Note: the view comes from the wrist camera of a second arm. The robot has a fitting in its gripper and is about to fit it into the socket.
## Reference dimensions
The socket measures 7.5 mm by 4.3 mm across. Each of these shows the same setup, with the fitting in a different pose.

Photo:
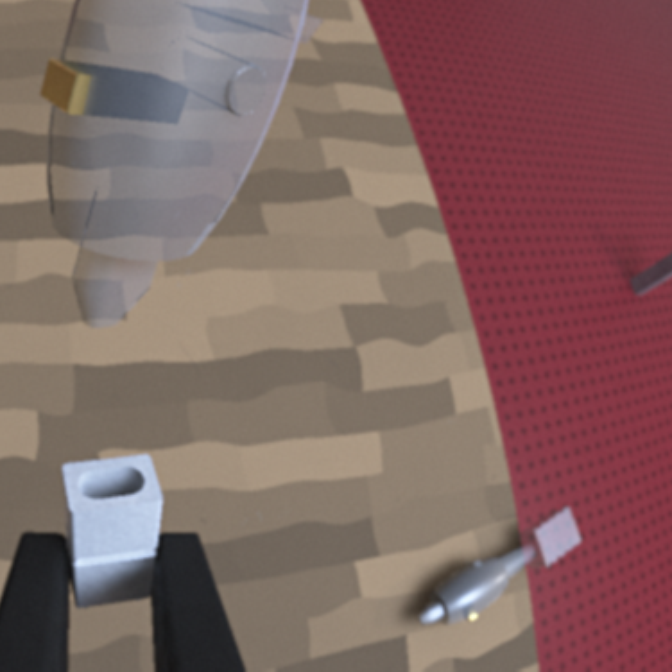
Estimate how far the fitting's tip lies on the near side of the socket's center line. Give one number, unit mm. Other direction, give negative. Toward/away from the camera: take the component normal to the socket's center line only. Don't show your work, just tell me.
3
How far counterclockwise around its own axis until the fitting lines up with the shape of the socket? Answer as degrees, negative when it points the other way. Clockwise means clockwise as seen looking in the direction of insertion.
-24
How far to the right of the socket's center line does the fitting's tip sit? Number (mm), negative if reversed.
-1
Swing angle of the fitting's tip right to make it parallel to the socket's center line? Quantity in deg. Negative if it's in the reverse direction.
14
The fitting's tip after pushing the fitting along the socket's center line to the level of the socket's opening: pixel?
(98, 499)

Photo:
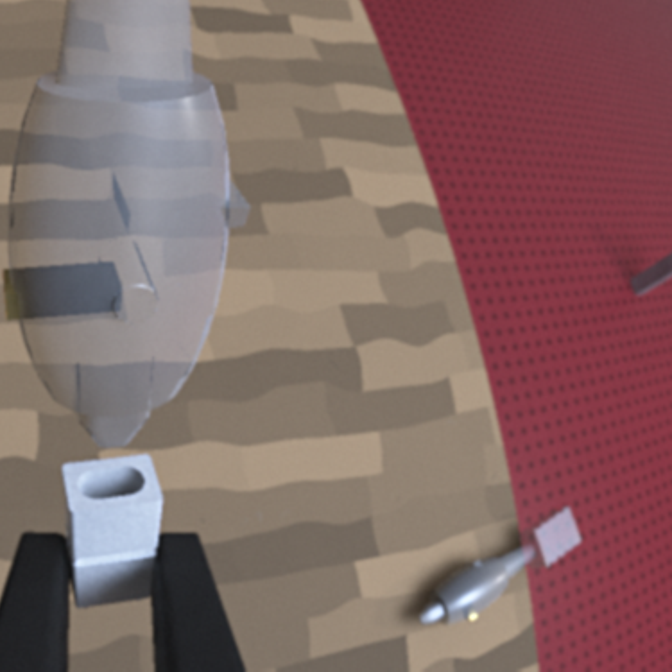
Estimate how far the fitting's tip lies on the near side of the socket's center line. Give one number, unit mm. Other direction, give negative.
0
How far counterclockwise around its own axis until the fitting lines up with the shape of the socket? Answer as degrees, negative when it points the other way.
0
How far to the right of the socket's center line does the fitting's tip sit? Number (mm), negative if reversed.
0
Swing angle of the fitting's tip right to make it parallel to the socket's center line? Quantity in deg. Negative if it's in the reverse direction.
0
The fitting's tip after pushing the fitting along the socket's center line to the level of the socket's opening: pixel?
(111, 482)

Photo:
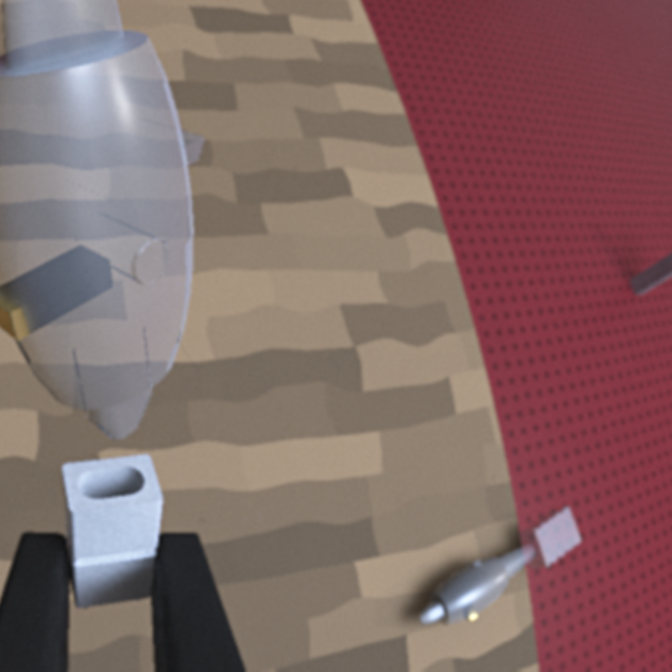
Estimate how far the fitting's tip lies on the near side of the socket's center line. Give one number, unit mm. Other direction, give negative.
1
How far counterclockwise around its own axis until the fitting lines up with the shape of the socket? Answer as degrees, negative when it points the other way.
-30
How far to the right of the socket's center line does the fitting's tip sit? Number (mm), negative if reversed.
1
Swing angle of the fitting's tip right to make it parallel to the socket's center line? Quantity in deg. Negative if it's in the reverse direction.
-8
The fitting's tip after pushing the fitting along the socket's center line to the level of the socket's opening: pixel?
(120, 488)

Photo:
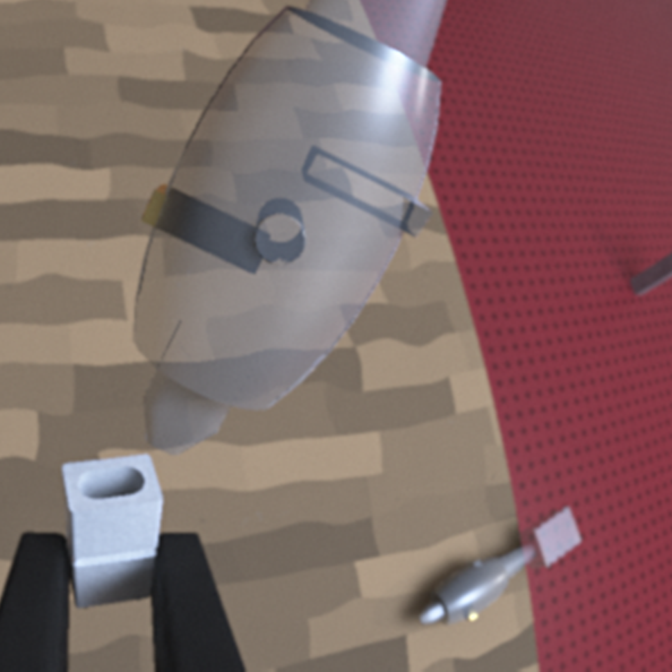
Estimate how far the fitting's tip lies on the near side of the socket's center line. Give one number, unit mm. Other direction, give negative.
7
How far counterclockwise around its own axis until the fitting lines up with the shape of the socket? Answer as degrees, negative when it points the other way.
28
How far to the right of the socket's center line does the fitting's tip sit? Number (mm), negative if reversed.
5
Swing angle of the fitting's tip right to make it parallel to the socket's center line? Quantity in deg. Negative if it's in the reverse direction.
20
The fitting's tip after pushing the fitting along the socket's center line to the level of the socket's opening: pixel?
(153, 534)

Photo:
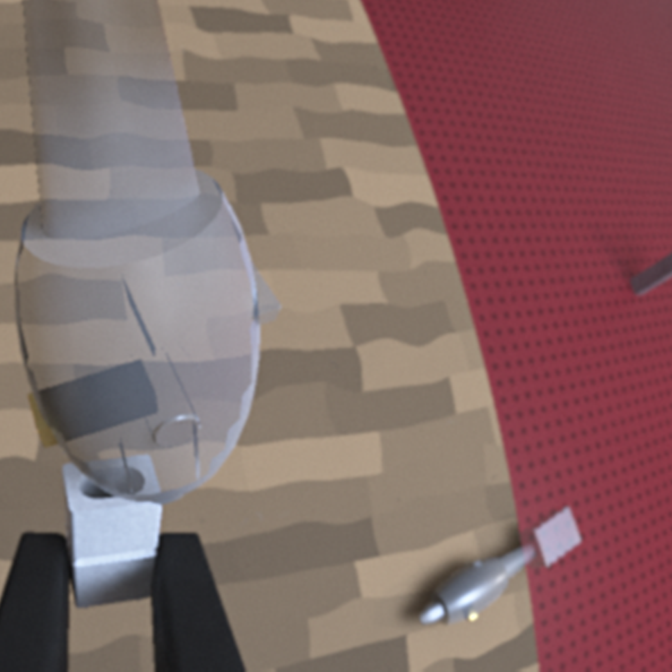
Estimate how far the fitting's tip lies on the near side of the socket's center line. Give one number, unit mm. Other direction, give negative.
3
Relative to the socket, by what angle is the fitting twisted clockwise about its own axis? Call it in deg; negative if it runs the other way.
-6
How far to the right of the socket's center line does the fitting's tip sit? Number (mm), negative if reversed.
6
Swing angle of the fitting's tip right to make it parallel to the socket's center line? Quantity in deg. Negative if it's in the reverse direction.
-8
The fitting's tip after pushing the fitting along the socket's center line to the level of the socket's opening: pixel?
(165, 510)

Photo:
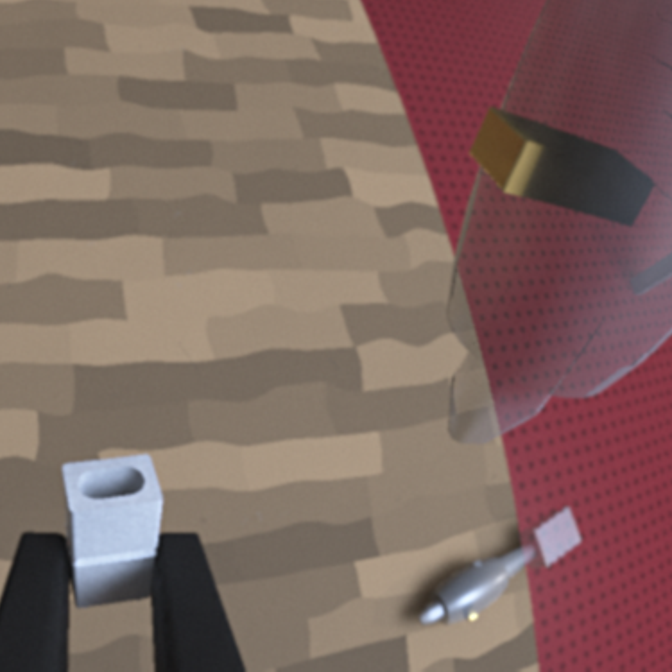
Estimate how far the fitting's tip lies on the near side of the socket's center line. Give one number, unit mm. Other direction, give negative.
12
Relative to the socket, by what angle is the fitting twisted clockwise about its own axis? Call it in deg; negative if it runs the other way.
10
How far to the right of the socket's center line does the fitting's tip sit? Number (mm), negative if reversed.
29
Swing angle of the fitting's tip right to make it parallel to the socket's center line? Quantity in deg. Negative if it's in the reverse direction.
10
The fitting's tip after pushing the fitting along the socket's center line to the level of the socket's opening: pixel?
(355, 631)
